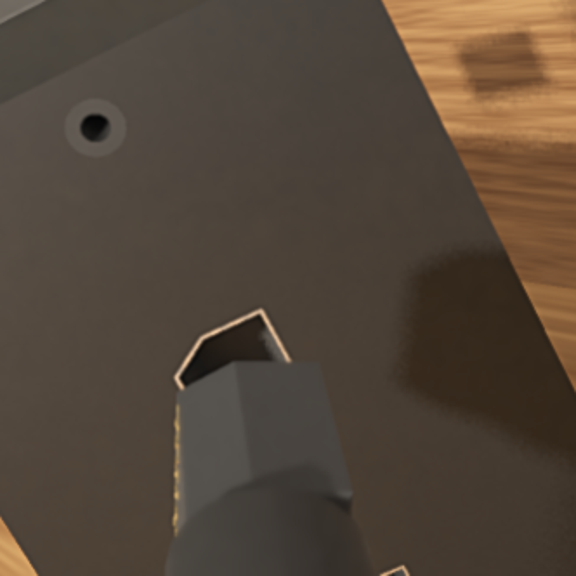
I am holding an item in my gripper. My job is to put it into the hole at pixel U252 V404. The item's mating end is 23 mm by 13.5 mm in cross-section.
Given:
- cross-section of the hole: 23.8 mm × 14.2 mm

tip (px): (244,458)
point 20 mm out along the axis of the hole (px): (269,507)
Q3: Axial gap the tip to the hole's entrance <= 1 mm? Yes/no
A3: no
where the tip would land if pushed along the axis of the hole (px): (216,267)
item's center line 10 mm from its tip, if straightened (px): (254,531)
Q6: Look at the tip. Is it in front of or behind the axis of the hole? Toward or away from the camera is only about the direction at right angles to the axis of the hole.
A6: in front
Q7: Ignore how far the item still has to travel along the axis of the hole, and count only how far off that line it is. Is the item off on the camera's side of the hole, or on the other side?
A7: the camera's side
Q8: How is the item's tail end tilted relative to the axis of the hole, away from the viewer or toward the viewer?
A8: away
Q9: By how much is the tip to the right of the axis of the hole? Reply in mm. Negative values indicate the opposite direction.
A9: -1.9
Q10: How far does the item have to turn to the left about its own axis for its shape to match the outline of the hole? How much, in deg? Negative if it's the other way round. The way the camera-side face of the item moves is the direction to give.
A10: +28
